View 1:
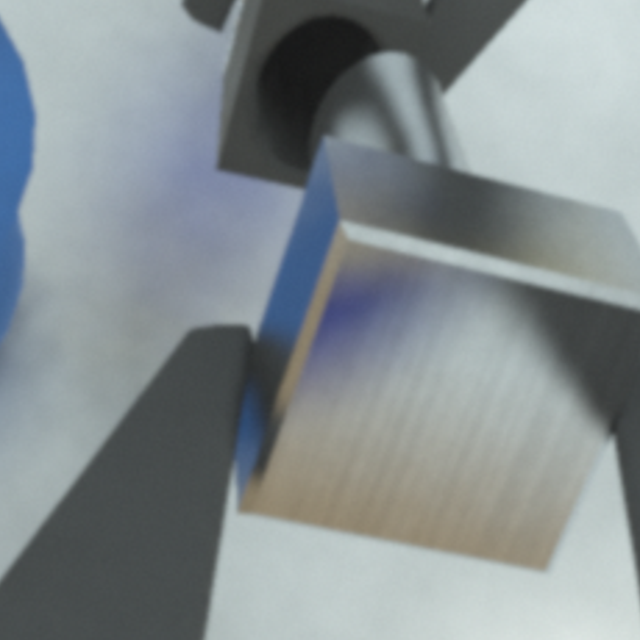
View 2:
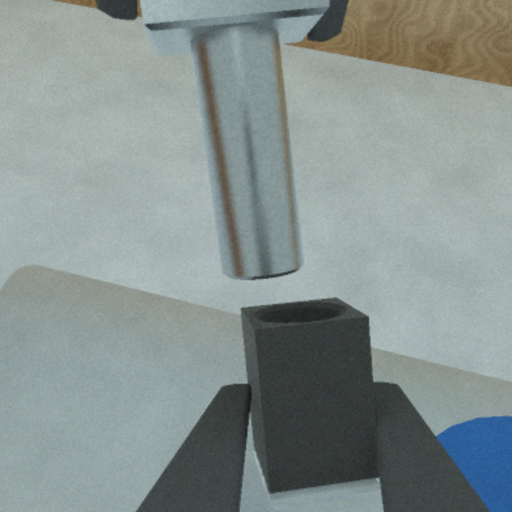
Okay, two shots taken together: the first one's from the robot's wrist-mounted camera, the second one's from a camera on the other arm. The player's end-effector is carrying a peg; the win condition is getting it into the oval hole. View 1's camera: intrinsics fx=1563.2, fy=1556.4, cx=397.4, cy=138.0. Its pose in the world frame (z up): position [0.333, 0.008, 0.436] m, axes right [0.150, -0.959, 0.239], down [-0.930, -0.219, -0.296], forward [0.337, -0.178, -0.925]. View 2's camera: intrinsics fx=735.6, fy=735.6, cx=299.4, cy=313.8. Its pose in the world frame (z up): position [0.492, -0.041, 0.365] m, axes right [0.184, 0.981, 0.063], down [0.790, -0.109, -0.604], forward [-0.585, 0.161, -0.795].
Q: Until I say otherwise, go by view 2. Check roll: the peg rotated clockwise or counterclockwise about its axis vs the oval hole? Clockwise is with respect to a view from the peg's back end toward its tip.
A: clockwise

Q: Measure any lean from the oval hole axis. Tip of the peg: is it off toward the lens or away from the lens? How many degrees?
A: Away from the lens, 2°

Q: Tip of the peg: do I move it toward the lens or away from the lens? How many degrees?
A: Toward the lens, 2°

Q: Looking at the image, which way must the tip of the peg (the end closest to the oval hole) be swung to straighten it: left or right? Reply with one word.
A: left

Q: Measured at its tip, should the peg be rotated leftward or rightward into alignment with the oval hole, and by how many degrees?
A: Leftward, 2°

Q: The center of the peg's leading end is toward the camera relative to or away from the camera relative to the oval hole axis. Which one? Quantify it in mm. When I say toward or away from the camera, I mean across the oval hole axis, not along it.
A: toward, 2.1 mm

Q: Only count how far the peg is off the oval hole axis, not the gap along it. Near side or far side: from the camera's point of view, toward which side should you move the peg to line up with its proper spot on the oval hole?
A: Far side

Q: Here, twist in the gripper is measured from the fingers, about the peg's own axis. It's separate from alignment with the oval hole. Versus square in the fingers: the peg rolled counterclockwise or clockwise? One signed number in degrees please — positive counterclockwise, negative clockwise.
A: -19

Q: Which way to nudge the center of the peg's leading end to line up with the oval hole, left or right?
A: right

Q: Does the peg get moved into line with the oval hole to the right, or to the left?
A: right

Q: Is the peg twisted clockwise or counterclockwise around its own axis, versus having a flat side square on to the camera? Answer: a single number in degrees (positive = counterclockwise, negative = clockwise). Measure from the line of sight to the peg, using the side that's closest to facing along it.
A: 4

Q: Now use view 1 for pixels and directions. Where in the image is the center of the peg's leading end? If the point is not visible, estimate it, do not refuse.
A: (377, 130)

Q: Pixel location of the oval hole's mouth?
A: (320, 98)

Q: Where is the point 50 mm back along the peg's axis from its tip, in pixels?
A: (432, 336)

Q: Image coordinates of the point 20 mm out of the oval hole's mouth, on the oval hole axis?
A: (325, 165)

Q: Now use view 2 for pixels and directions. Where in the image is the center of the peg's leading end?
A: (263, 270)

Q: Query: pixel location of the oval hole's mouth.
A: (299, 311)

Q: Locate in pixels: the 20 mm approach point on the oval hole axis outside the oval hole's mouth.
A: (291, 211)

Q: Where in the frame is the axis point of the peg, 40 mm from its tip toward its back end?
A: (236, 58)

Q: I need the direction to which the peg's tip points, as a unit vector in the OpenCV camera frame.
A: [0.11, 0.97, 0.21]

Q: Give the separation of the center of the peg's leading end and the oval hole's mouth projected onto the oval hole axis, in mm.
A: 9.1 mm

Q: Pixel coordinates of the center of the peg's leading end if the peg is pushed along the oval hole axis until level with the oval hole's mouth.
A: (267, 316)

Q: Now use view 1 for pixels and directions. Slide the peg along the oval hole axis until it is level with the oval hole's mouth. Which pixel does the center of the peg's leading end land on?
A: (372, 101)
